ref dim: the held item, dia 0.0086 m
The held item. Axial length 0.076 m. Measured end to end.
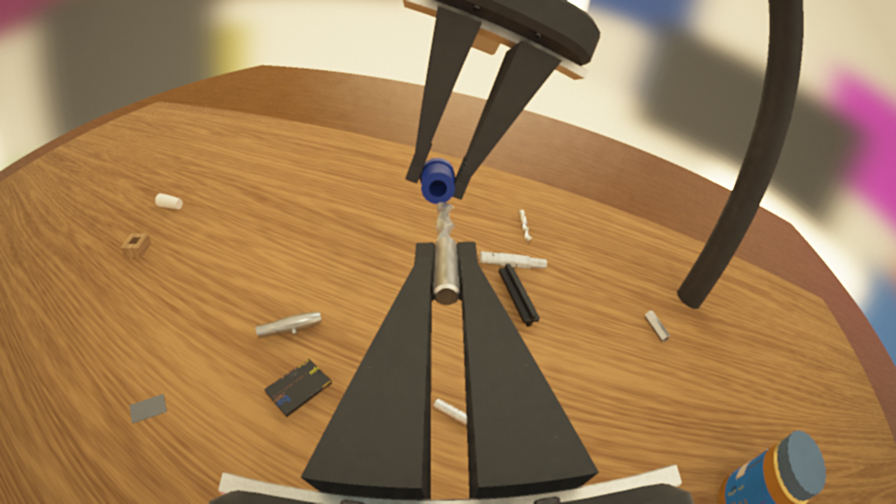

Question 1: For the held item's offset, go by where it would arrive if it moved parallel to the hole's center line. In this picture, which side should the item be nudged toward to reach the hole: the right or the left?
It should be nudged toward the left.

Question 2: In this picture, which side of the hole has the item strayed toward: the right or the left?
It has strayed toward the right.

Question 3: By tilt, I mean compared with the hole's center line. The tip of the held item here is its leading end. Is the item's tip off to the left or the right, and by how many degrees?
The right, 2°

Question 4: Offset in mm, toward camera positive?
-6.2 mm

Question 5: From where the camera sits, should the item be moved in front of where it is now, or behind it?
in front

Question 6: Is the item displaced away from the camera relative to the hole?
Yes
